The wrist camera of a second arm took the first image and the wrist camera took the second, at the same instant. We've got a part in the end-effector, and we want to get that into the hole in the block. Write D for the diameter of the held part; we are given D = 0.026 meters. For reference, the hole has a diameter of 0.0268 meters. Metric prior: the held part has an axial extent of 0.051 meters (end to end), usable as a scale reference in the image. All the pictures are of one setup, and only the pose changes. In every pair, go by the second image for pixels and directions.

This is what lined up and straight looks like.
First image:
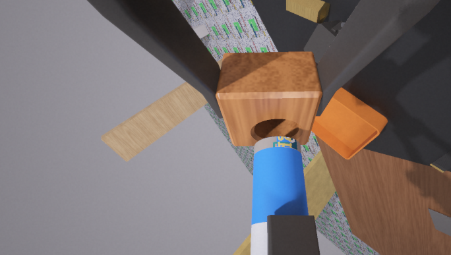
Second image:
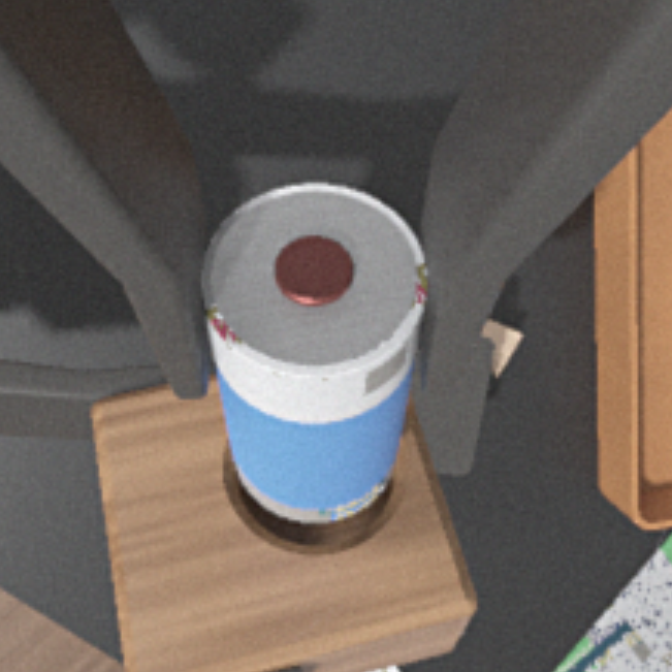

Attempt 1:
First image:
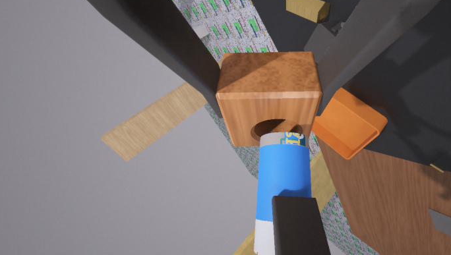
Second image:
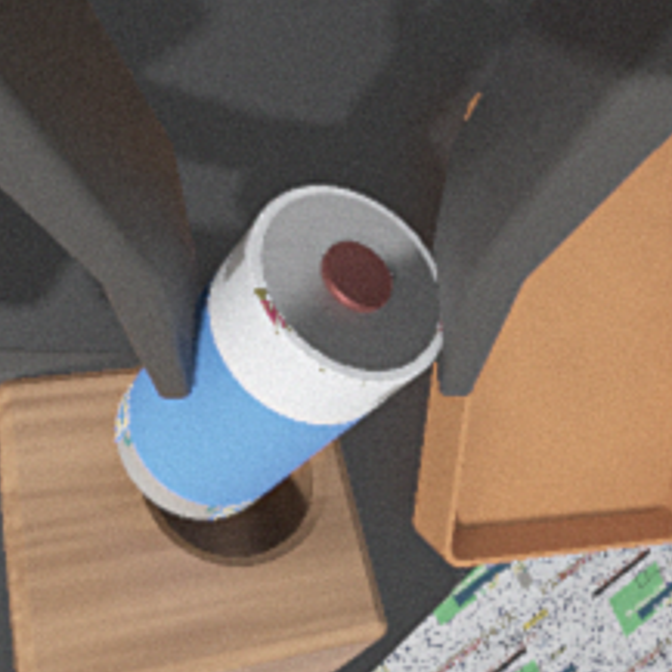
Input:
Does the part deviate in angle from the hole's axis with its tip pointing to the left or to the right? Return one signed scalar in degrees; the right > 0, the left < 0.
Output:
-11.3

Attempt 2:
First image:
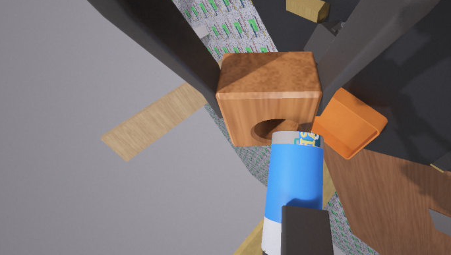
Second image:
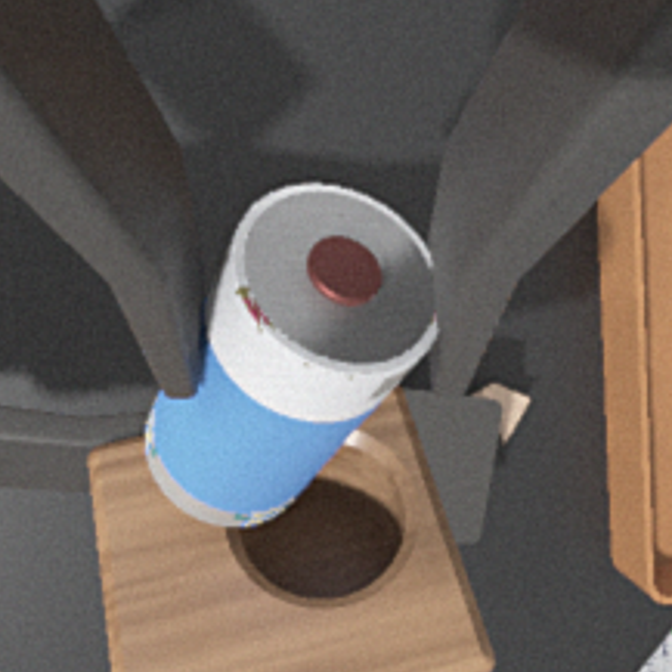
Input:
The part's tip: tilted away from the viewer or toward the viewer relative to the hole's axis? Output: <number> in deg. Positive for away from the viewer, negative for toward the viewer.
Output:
4.8
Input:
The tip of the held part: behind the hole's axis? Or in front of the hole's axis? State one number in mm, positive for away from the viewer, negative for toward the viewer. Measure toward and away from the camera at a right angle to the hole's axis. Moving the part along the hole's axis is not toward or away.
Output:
8.5
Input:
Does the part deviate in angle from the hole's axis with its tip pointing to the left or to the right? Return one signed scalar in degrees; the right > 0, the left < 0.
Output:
-19.3

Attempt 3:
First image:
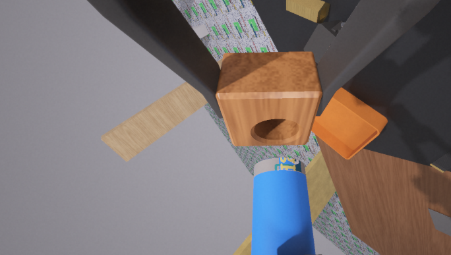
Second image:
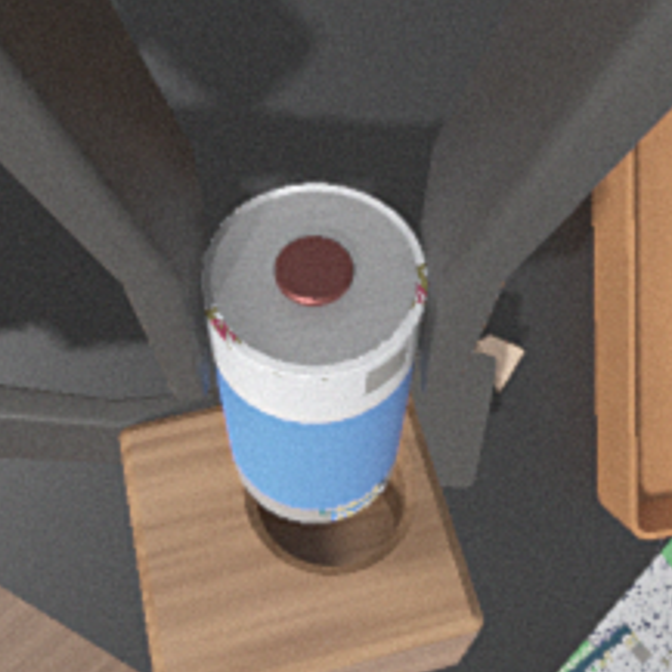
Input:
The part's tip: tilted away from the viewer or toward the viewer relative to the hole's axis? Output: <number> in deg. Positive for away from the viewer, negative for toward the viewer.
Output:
0.0
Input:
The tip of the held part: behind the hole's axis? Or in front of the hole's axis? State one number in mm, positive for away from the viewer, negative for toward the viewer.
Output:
-0.1
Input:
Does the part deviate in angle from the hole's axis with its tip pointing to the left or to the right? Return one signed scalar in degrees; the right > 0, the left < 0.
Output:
0.0
